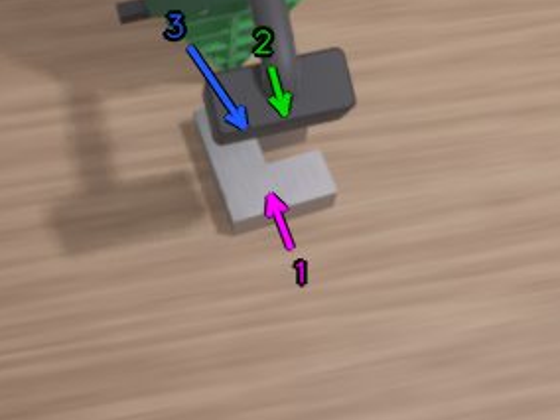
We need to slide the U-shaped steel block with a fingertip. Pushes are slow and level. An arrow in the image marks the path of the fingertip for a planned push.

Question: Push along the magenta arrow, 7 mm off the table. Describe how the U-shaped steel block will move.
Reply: It slides along with almost no turn.

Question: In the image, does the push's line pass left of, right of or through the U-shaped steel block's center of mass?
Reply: Through it

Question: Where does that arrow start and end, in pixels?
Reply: From (290, 247) to (270, 196)
